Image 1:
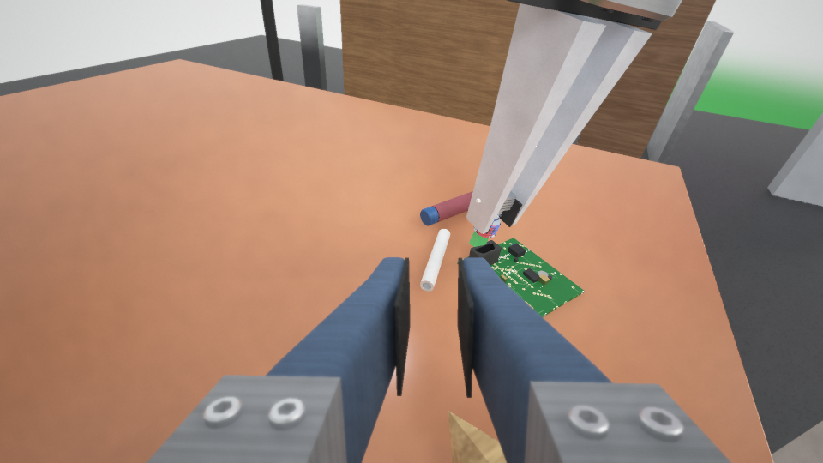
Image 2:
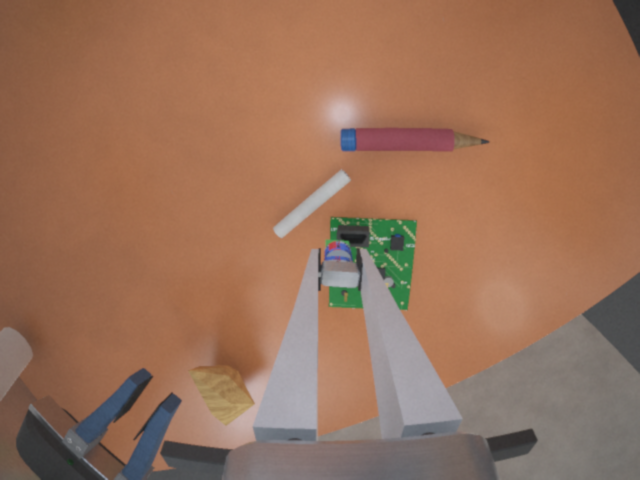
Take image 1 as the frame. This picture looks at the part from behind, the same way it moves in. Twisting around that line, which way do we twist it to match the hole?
Counterclockwise.
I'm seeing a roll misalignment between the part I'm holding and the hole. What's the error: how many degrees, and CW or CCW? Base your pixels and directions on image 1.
5° CW
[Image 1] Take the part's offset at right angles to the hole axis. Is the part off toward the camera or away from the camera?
toward the camera
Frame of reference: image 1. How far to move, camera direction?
8.1 mm away from the camera.
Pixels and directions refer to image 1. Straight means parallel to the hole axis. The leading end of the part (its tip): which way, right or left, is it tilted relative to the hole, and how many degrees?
Left, 10°
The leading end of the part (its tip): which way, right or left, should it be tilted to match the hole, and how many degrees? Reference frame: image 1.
Right, 10°
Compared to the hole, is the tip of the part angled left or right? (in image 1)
Left.
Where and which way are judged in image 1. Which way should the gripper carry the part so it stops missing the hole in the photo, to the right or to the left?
It should carry it to the right.
